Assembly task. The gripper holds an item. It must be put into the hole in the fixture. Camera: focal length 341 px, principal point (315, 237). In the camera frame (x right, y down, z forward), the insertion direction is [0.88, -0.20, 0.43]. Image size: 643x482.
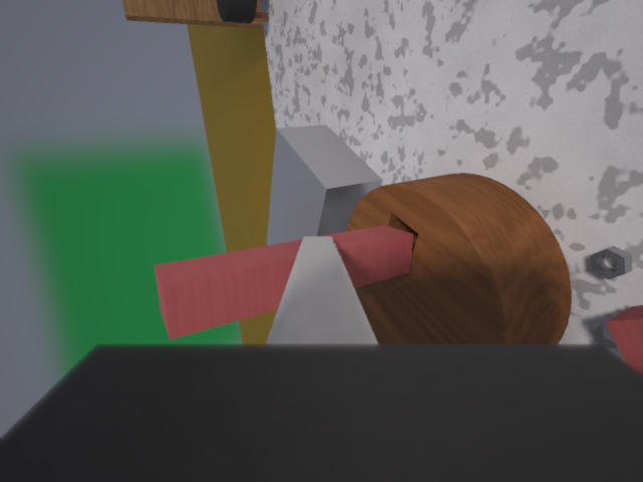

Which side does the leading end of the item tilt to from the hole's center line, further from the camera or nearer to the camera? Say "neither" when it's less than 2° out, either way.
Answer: Further
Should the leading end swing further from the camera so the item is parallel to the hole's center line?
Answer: No
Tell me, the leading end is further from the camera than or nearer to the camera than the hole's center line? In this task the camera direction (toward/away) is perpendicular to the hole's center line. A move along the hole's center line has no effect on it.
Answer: Nearer
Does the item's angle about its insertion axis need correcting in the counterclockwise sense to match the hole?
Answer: No.
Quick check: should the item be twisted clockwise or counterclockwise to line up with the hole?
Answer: clockwise
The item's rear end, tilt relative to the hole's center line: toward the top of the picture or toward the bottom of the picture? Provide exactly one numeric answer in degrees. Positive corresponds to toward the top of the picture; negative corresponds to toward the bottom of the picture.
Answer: 2
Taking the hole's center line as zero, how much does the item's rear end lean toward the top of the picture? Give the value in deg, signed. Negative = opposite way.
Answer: 2
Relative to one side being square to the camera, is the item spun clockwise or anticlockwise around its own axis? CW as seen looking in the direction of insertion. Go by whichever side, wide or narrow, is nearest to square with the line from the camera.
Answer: Clockwise
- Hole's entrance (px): (397, 240)
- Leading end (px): (397, 247)
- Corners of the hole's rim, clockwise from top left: (389, 212), (416, 234), (405, 267), (381, 244)
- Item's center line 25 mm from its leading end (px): (352, 258)
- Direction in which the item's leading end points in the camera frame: [0.86, -0.15, 0.49]
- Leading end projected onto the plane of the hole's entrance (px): (401, 246)
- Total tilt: 5°
